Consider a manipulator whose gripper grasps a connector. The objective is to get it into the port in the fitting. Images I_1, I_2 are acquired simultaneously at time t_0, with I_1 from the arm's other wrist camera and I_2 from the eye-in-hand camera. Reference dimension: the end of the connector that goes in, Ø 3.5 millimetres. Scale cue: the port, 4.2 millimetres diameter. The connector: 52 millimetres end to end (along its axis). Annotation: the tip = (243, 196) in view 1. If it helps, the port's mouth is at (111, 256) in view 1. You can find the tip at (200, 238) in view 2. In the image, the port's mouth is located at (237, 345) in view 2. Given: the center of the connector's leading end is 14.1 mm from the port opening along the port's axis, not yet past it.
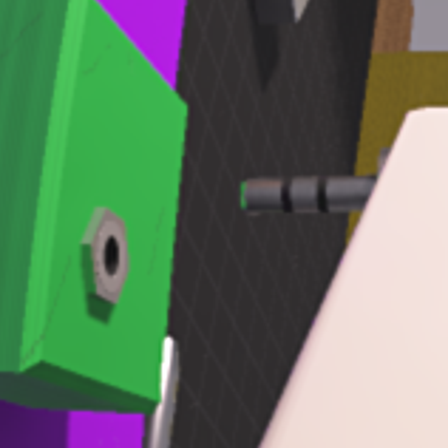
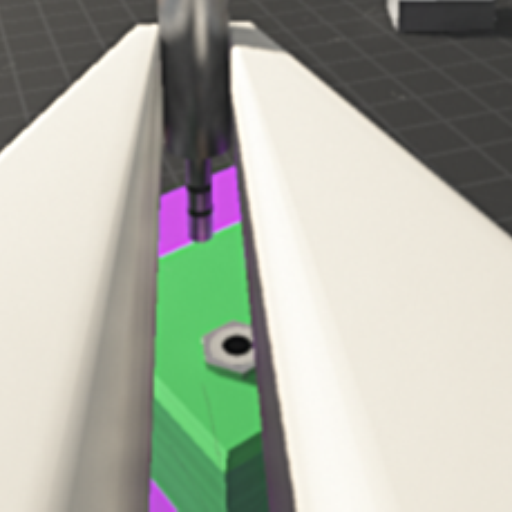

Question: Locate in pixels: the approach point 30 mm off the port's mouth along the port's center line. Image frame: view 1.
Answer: (401, 258)

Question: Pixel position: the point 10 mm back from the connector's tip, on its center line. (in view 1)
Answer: (342, 193)

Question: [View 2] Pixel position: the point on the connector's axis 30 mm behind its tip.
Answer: (194, 26)

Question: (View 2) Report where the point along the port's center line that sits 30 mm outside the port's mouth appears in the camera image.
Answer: (230, 148)

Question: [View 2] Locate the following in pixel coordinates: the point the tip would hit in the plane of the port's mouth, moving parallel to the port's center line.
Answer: (204, 325)

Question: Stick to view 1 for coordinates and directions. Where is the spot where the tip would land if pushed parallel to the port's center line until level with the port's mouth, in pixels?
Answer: (113, 196)

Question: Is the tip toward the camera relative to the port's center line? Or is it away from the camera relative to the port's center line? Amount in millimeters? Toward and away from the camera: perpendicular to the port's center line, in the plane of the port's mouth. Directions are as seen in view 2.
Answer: Away, 4.3 mm

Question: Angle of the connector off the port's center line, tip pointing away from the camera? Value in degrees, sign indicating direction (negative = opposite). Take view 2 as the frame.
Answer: -2.6

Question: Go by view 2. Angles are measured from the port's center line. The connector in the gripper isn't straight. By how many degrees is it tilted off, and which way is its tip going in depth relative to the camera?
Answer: 2.6°, tip toward the camera

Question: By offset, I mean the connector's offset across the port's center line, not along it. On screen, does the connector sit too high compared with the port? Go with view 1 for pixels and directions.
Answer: Yes

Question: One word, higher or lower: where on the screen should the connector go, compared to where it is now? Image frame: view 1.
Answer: lower
